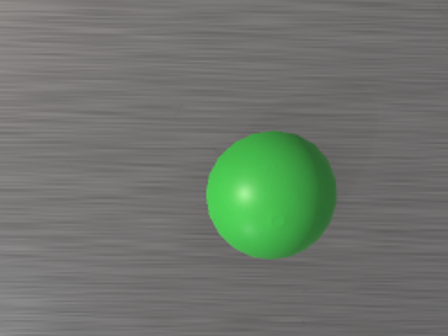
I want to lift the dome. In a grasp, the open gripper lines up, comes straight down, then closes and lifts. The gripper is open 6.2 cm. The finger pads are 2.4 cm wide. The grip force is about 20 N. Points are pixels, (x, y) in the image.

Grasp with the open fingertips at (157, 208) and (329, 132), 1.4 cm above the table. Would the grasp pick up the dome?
No.
